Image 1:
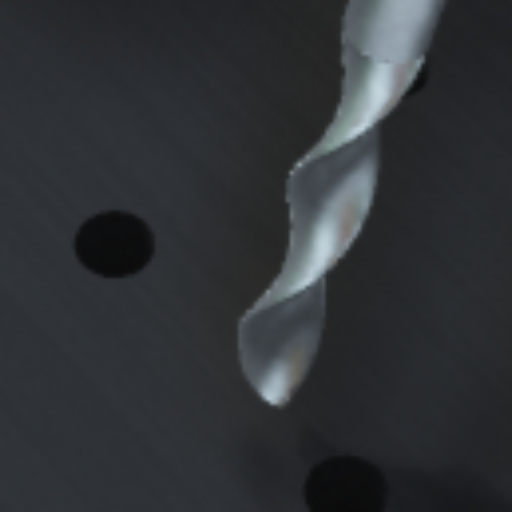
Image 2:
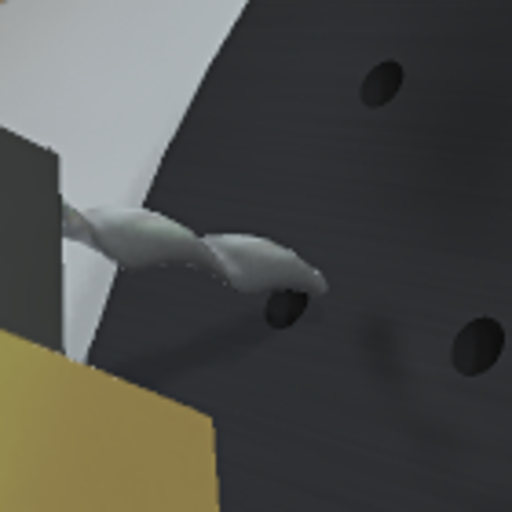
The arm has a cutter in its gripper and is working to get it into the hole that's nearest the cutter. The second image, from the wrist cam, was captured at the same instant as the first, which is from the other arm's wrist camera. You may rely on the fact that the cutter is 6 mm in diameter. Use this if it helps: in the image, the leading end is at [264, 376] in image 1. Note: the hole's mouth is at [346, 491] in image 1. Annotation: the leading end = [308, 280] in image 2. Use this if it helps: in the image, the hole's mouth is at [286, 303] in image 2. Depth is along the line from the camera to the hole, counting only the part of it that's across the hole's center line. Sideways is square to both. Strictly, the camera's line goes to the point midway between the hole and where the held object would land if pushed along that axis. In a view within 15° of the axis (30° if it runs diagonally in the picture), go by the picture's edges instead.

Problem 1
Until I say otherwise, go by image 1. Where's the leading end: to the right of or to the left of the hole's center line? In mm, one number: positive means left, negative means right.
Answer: +6.5
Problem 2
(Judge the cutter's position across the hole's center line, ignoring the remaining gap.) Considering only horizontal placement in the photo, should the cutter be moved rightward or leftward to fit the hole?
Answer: It should be moved rightward.
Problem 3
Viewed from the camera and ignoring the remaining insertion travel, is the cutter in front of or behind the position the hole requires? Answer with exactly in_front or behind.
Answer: behind
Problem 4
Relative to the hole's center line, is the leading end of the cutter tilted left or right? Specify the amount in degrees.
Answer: 11.5° left
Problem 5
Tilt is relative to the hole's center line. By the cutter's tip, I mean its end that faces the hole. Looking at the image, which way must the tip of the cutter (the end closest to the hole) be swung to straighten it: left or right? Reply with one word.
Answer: right
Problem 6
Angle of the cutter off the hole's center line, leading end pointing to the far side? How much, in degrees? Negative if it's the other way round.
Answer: -11.9
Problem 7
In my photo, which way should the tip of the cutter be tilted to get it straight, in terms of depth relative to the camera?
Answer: Away from the camera
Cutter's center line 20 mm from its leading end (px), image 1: [332, 182]
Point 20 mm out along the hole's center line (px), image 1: [359, 343]
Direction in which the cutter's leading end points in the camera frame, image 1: [-0.25, 0.71, 0.66]
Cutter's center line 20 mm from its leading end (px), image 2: [164, 246]
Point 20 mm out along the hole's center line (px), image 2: [166, 221]
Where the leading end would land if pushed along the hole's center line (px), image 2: [344, 305]
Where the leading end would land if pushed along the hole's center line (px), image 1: [261, 422]
